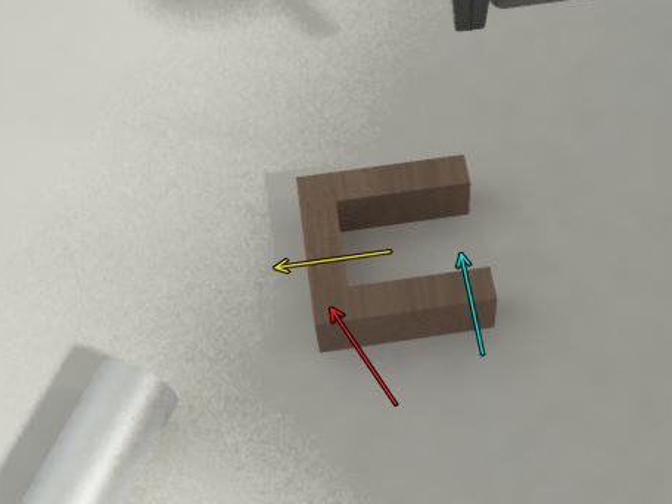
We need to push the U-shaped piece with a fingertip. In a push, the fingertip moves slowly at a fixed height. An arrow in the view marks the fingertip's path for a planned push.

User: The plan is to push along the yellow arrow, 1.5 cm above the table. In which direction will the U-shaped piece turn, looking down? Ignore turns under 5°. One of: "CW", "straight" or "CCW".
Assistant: straight
